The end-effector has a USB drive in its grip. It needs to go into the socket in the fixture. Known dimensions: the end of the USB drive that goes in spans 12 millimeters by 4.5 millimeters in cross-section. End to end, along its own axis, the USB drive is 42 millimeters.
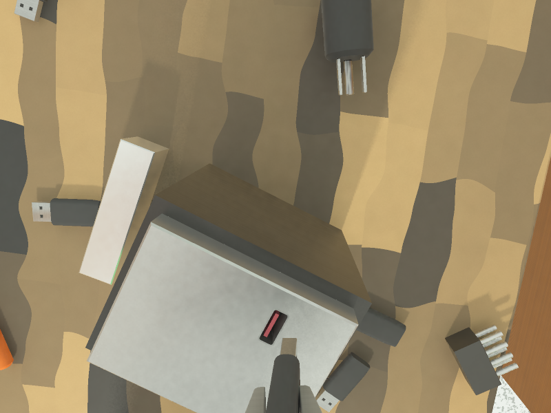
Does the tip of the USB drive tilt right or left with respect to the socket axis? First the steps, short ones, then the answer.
Tip at (290, 355)
20 mm back along its center line: (285, 398)
If it were straight, that would be at (289, 396)
The difference has a component of 4.1 px left
At about 3.87 px/mm, that's 4.1 / 3.87 = 1.1 mm
Its rear end leans asin(1.1 / 20) = 3° that way, so its tip points right
Answer: Right
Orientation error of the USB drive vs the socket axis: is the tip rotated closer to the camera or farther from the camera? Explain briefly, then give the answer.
If it were straight, the USB drive would be seen about 30° from end-on
It's seen about 33° from end-on
Its rear end leans 33 - 30 = 3° farther from the camera, so its tip points closer to the camera
Answer: Closer
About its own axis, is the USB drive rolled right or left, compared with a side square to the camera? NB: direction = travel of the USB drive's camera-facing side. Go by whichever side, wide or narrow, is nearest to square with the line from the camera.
Left
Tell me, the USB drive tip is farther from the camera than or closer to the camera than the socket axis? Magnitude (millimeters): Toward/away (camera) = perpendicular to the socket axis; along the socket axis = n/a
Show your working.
Tip at (290, 355), socket at (273, 327)
Gap along the axis ≈ 20.8 mm
Pushed straight in, it lands at (290, 323)
Its miss has a component of 4.9 px closer to the camera
Scale that way ≈ 2.64 px/mm
Offset = 4.9 / 2.64 = 1.9 mm
Answer: Closer, 1.9 mm
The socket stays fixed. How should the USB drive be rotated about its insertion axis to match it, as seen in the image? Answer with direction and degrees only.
clockwise 29 degrees
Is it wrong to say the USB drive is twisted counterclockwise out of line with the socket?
No
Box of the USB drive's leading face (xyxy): [282, 337, 298, 373]
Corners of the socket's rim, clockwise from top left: (274, 309), (288, 315), (271, 345), (258, 338)
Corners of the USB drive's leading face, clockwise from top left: (282, 337), (297, 337), (298, 373), (283, 372)
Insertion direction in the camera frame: [0.04, -0.20, 0.98]
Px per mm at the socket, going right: 2.9
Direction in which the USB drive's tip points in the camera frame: [0.09, -0.23, 0.97]
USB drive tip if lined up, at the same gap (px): (270, 359)
